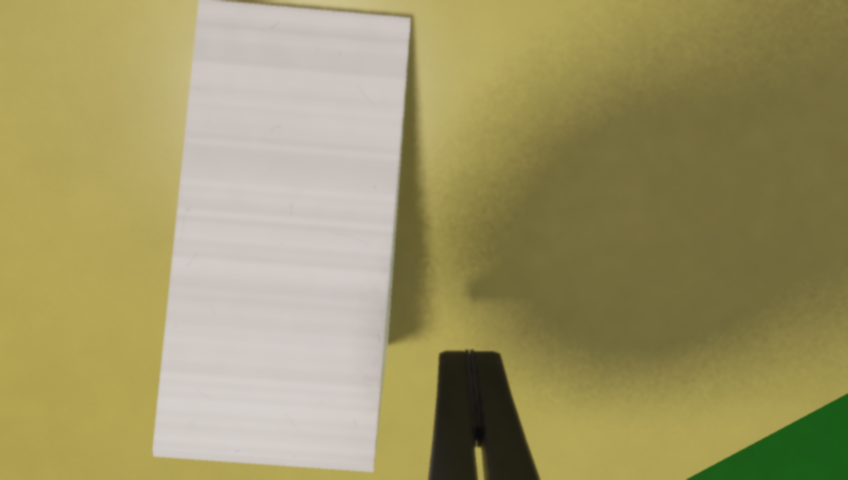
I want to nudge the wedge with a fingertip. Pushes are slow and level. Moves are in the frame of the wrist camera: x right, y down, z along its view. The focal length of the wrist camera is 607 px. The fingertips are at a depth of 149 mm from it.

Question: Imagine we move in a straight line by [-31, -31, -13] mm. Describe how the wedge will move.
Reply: It slides, and turns counterclockwise by about 25° (seen from above).
